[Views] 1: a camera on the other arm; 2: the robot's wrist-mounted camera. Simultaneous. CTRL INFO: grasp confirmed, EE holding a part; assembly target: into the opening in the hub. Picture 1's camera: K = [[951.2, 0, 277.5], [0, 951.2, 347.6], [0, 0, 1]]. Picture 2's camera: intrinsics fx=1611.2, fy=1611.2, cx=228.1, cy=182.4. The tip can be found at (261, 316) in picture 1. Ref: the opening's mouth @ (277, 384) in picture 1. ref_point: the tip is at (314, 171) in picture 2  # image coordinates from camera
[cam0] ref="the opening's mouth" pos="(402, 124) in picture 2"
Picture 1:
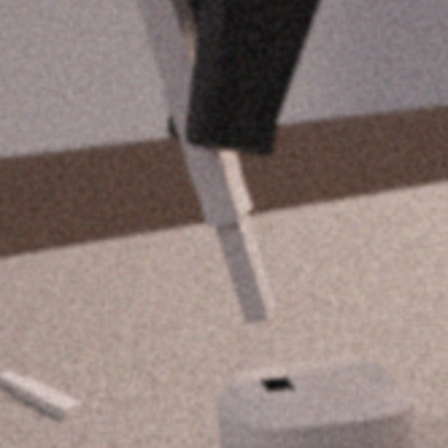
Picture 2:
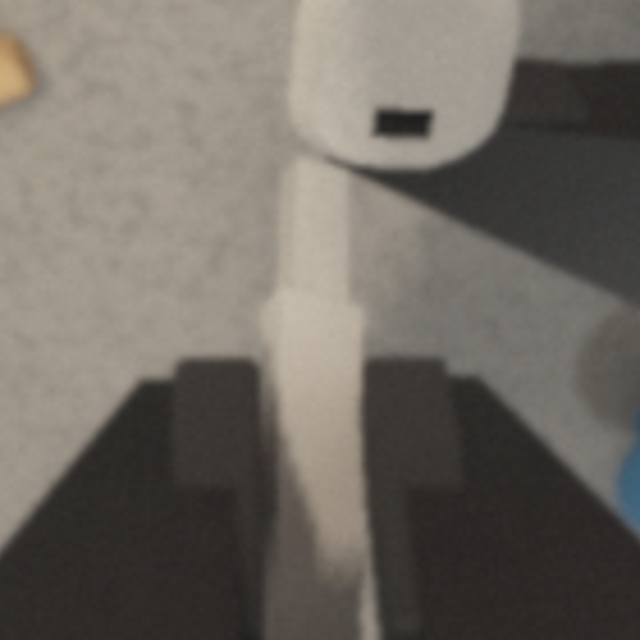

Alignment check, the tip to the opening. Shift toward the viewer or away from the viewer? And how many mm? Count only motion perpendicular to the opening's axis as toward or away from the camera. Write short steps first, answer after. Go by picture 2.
Picture 2: tip at (314, 171), opening at (402, 124)
Picture 1: tip at (261, 316), opening at (277, 384)
Let g be the gap along the axis, d the offset away from picture 2's camera, and s the offset to the right in picture 2
s ≈ -7.4 mm
In picture 2 it looks 3.1 mm out along the axis: 0.65 g + 0.76 d + 0.03 s = 3.1
In picture 1 it looks 8.2 mm out along the axis: 0.95 g - 0.1 d - 0.29 s = 8.2
Solving: g = 6.3 mm, d = -1.0 mm
Answer: 1.0 mm away
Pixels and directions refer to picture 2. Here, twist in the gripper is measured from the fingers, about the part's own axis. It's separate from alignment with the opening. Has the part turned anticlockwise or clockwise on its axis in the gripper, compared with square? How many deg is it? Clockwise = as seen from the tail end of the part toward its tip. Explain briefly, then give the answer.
Across its tip, its midline runs from (288, 164) to (339, 179)
Square in the fingers, that would run from (285, 170) to (343, 172)
So it's rolled about 25° clockwise
Answer: 25° clockwise
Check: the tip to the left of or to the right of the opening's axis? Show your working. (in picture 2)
Tip at (314, 171), opening at (402, 124)
Gap along the axis ≈ 6.3 mm
Pushed straight in, it lands at (313, 121)
Its miss has a component of 89.1 px to the left
Scale that way ≈ 12.11 px/mm
Offset = 89.1 / 12.11 = 7.4 mm
Answer: left
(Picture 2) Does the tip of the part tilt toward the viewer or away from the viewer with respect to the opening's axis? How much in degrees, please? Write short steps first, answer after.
If it were straight, the part would be seen about 42° from end-on
It's seen about 56° from end-on
Its tail end leans 56 - 42 = 14° away from the viewer, so its tip points toward the viewer
Answer: 14° toward
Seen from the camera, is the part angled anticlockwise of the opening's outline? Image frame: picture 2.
No
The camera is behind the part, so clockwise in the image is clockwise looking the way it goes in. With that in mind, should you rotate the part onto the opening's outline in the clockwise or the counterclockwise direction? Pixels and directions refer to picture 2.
Rotate it in the counterclockwise direction.
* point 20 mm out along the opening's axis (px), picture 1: (268, 209)
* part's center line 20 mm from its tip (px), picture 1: (210, 154)
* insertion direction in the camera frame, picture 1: [0.05, 0.96, 0.27]
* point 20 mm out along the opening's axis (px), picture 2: (418, 300)
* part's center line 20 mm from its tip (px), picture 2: (310, 398)
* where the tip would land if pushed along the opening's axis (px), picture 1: (264, 366)
